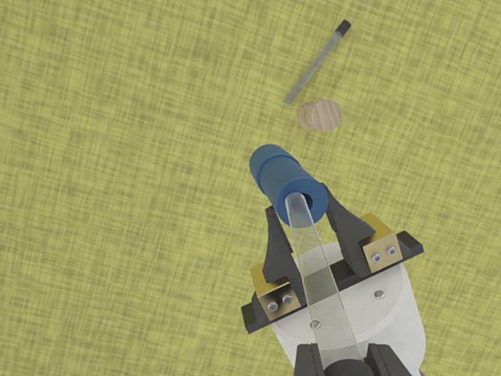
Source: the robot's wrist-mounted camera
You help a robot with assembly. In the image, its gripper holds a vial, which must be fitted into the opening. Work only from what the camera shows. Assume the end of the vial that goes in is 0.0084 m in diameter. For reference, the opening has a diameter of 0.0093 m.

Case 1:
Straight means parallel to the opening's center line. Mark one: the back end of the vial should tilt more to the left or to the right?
right
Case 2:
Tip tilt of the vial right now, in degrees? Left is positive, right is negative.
-8°
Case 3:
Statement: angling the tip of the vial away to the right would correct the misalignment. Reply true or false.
false
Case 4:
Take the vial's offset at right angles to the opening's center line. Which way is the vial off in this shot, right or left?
It's off to the left.
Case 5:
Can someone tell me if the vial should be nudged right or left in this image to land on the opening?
It should be nudged right.
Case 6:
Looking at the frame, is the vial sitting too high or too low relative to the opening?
Too high
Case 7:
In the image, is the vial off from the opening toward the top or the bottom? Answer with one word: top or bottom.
top
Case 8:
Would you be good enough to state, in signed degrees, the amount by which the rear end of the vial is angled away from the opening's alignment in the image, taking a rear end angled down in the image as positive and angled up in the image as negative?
+5°
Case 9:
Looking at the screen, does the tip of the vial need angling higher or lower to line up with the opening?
Lower
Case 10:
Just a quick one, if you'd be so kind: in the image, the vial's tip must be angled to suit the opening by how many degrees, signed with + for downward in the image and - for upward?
+5°
